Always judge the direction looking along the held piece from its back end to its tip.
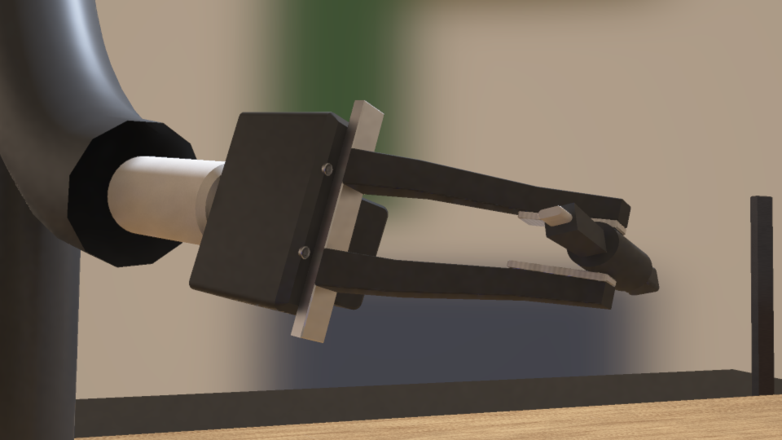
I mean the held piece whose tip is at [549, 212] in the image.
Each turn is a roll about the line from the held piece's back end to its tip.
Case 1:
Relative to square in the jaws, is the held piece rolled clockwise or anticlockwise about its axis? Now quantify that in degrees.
19° clockwise
